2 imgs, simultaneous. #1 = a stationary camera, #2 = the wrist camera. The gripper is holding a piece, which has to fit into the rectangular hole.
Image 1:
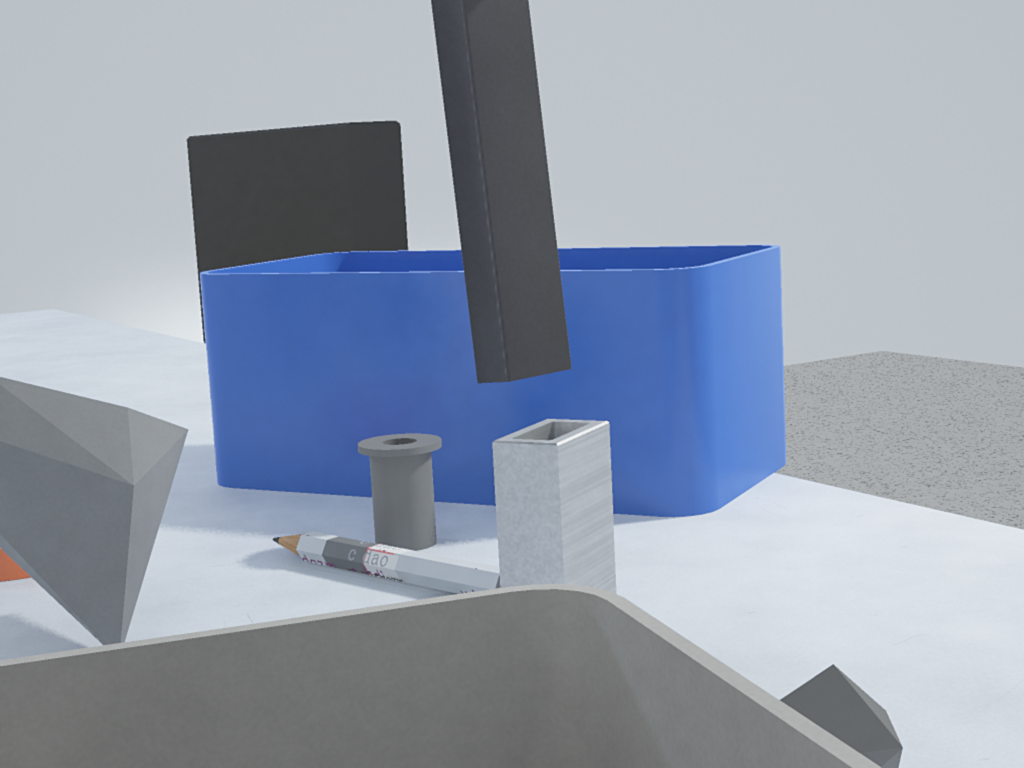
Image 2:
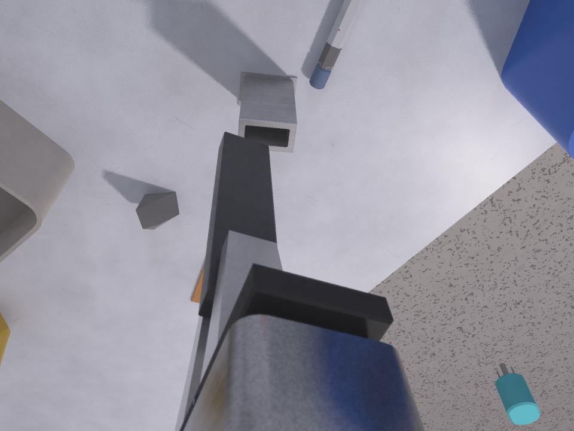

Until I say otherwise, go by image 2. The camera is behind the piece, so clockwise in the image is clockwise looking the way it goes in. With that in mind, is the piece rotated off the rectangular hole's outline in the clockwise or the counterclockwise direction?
It's rotated off in the clockwise direction.
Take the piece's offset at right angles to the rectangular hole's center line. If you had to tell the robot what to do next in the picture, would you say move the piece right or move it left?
I'd say move it right.
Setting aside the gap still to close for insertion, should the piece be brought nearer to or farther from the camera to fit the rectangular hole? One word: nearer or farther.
farther
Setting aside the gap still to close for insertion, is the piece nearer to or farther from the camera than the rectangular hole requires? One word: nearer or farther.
nearer
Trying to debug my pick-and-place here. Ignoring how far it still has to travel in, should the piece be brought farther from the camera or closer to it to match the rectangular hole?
Farther
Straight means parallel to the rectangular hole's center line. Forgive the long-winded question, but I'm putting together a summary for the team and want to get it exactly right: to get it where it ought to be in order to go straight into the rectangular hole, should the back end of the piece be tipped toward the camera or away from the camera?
Away
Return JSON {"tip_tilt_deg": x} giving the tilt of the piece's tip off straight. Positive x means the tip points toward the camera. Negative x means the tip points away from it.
{"tip_tilt_deg": -5}
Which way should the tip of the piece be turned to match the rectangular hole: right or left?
Right
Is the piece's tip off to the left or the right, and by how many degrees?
The left, 2°
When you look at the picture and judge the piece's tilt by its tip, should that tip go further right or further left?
The tip should go further right.
